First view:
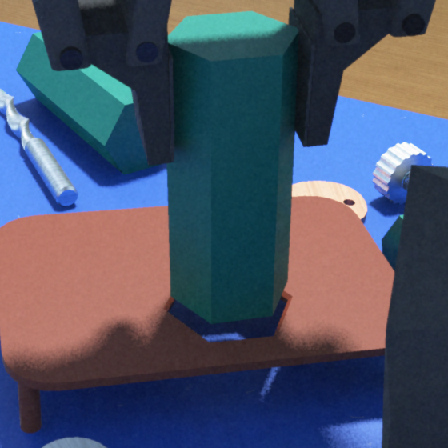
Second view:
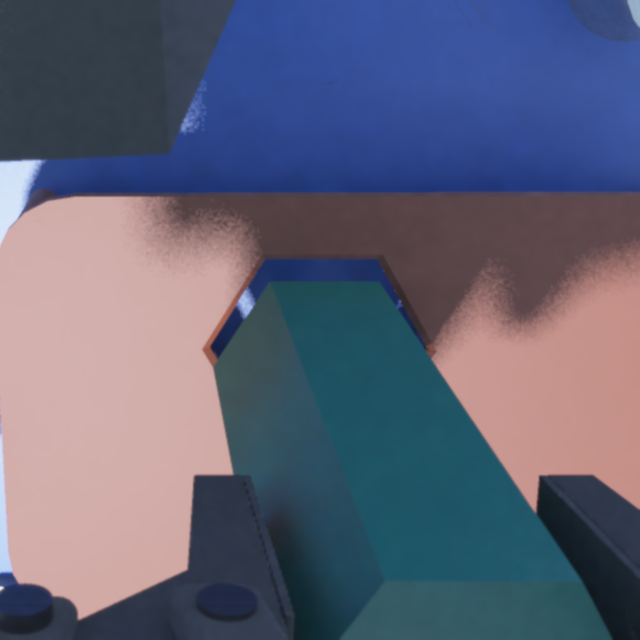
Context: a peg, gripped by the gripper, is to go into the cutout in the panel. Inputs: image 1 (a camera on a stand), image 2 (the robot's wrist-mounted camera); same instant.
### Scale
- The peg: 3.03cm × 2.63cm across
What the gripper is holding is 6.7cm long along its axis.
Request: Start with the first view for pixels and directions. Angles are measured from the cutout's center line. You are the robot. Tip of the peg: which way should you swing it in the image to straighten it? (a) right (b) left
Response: b
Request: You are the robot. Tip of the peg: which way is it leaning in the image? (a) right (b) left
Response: a
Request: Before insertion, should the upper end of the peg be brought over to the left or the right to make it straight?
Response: right
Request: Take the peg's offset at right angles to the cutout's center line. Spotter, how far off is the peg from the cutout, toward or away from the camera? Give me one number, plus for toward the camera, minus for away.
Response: -1 mm
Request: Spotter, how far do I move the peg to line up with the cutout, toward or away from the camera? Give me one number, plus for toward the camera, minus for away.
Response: +1 mm
